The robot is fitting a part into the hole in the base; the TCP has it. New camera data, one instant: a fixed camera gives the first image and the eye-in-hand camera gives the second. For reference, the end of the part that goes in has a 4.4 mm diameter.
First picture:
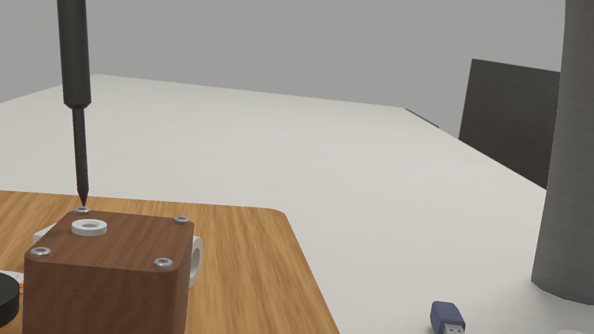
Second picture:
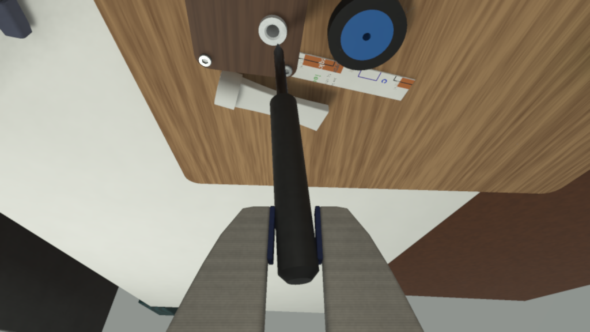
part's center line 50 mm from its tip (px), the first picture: (76, 76)
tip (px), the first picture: (84, 206)
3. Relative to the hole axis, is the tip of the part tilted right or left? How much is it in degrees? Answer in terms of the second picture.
left, 6 degrees
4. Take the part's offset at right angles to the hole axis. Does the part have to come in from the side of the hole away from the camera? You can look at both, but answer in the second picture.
Yes
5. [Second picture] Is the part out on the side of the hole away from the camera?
Yes
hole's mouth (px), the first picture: (89, 224)
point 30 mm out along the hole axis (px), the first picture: (93, 148)
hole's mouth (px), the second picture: (272, 32)
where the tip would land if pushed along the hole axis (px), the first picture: (83, 222)
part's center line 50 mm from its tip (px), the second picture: (285, 123)
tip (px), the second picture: (277, 44)
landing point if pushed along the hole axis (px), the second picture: (278, 37)
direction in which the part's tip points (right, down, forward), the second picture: [-0.09, -0.80, 0.59]
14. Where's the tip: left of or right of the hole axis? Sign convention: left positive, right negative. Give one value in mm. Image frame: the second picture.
-3
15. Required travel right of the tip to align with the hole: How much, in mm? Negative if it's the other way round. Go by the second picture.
-3
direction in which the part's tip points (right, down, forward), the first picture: [-0.02, 0.98, 0.22]
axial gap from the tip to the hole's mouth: 6 mm
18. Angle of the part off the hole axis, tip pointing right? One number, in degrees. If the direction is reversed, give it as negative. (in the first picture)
6
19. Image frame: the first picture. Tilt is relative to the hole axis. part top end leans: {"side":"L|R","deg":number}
{"side":"L","deg":6}
